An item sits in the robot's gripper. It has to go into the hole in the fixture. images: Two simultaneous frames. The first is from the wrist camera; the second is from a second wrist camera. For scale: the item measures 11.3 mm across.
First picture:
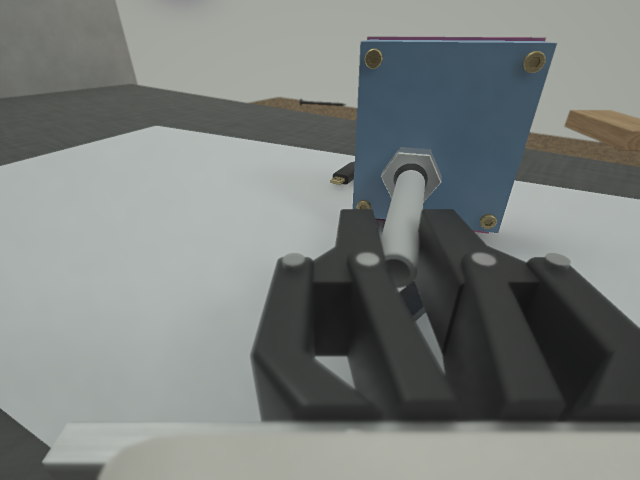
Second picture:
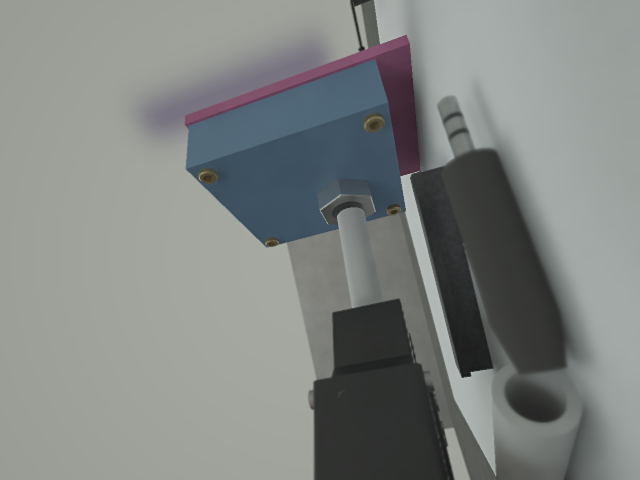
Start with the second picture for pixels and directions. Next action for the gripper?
It's lined up and straight, so push it straight in.

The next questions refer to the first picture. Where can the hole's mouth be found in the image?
[410, 179]

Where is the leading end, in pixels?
[410, 183]

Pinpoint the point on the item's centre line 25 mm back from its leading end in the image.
[405, 209]

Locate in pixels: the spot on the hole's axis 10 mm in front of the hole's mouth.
[408, 188]

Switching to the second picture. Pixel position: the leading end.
[350, 215]

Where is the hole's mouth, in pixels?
[348, 211]

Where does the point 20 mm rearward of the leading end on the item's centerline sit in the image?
[359, 259]

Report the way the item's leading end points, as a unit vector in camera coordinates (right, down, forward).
[-0.12, -0.88, 0.46]

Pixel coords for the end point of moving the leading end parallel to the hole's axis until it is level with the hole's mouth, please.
[349, 210]

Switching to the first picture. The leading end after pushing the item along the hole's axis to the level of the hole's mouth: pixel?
[410, 181]

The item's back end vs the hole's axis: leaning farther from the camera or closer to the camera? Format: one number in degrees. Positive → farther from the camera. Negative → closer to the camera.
0.0
